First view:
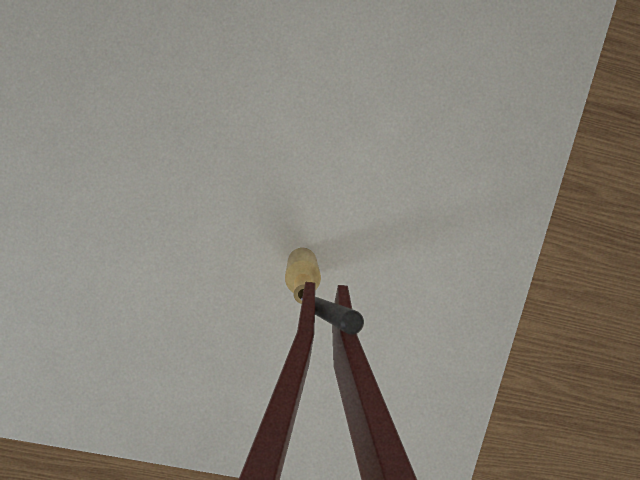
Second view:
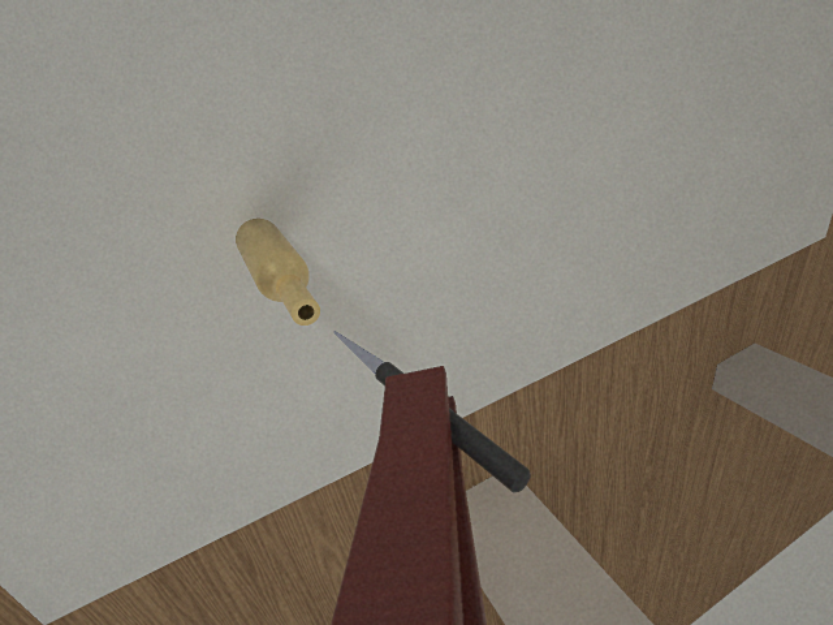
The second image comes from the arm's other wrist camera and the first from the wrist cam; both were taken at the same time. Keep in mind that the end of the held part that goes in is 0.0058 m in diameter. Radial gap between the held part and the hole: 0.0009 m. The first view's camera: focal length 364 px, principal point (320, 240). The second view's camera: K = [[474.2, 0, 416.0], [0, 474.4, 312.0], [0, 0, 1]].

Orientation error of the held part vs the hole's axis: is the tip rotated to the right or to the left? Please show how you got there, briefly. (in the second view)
Tip at (335, 332)
50 mm back along its center line: (415, 396)
If it were straight, that would be at (383, 399)
The difference has a component of 35.4 px to the right
At about 2.89 px/mm, that's 35.4 / 2.89 = 12.2 mm
Its tail end leans asin(12.2 / 50) = 14° that way, so its tip points to the left
Final answer: left
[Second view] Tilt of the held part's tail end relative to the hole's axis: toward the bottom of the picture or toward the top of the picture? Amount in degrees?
down, 4 deg
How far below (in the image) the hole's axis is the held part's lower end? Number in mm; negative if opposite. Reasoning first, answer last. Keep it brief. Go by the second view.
Tip at (335, 332), hole at (306, 312)
Gap along the axis ≈ 29.2 mm
Pushed straight in, it lands at (315, 304)
Its miss has a component of 6.5 px toward the top of the picture
Scale that way ≈ 1.99 px/mm
Offset = 6.5 / 1.99 = 3.3 mm
Final answer: -3.3
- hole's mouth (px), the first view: (303, 294)
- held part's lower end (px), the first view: (301, 299)
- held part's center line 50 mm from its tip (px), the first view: (321, 308)
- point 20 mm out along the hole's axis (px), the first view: (303, 303)
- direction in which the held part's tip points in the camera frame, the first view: [-0.22, 0.08, 0.97]
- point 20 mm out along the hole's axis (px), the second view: (318, 331)
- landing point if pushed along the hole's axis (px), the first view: (301, 286)
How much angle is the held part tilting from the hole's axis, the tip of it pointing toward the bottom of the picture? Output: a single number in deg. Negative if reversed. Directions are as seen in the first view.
11
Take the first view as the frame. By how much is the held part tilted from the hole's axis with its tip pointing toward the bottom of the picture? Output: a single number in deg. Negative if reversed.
11
